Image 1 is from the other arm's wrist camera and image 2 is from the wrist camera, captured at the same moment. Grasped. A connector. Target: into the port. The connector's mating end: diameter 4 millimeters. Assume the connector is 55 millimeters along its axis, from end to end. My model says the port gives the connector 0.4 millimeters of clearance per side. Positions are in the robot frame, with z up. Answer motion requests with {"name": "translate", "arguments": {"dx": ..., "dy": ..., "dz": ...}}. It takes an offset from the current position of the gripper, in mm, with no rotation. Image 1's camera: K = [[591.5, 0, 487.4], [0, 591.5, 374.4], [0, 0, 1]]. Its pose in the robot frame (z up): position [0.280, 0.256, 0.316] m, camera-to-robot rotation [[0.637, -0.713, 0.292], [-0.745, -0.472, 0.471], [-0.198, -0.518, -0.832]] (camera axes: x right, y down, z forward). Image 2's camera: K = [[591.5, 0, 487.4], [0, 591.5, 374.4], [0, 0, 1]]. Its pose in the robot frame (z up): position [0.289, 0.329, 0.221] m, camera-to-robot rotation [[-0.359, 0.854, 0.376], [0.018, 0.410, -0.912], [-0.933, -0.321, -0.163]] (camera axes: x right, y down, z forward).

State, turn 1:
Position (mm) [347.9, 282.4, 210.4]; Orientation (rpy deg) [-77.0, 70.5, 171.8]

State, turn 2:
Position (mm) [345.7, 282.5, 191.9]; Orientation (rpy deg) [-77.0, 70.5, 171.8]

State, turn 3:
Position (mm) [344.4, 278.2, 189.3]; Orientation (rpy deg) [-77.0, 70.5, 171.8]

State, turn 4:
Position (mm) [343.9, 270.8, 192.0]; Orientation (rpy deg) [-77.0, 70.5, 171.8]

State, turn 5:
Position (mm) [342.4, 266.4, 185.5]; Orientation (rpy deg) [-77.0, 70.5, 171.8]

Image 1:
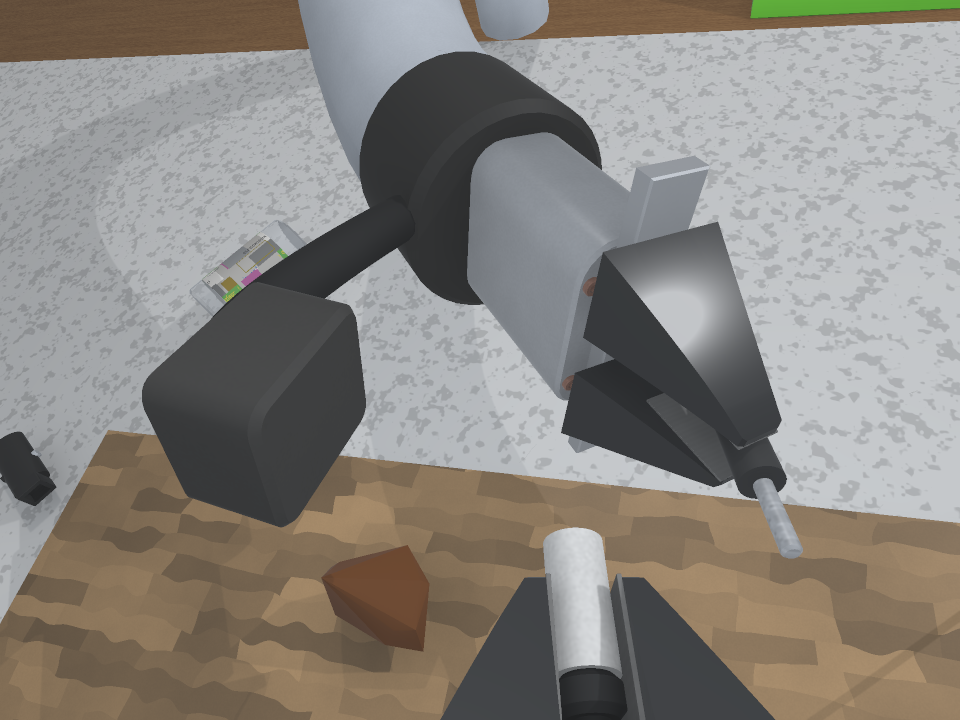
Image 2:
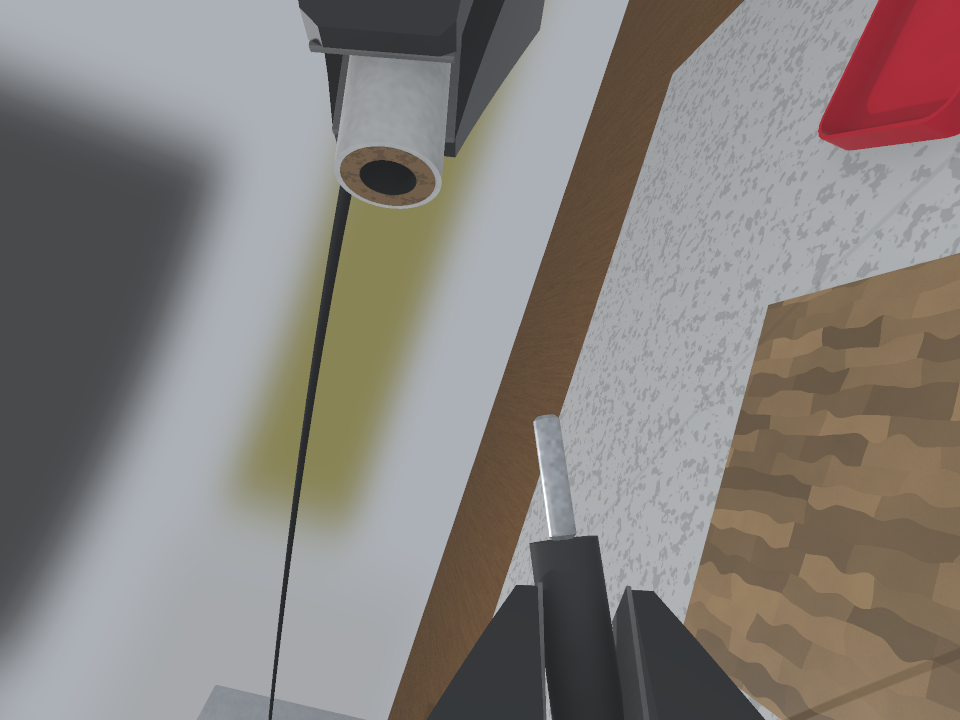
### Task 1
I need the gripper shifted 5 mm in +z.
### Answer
{"name": "translate", "arguments": {"dx": 0.0, "dy": 0.0, "dz": 5.0}}

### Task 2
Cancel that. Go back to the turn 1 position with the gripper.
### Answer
{"name": "translate", "arguments": {"dx": 5.5, "dy": 16.0, "dz": 24.9}}
